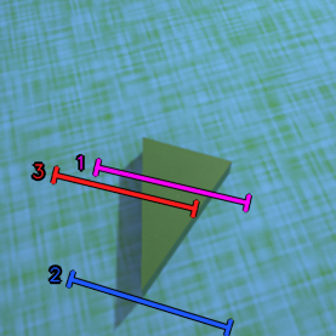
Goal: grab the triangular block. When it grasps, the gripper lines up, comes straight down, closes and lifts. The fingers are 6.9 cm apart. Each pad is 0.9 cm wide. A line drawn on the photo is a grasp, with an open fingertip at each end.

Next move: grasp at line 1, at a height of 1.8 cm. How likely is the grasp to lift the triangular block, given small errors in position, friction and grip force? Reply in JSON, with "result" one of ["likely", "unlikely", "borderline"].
{"result": "unlikely"}
